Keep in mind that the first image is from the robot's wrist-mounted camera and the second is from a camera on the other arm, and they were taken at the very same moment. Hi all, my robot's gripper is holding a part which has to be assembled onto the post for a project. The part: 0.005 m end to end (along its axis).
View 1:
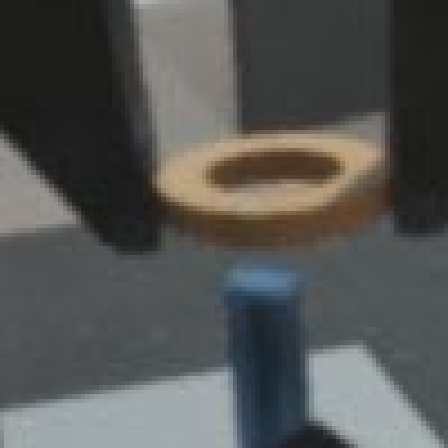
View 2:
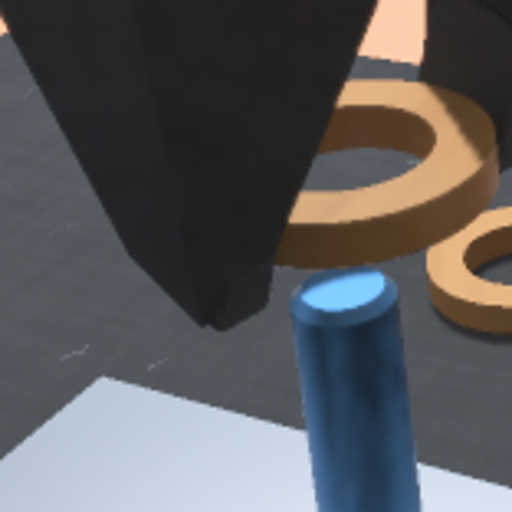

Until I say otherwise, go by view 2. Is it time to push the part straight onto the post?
Yes. It's lined up and straight, so push it straight on.
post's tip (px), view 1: (262, 275)
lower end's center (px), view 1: (275, 206)
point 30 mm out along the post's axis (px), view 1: (246, 49)
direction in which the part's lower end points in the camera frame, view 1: [0.09, 0.94, 0.32]
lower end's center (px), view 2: (348, 191)
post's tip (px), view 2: (342, 286)
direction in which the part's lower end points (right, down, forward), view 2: [0.07, 0.94, 0.34]
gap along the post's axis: 9.4 mm
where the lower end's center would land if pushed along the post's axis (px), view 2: (358, 276)
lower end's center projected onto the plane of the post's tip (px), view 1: (280, 274)
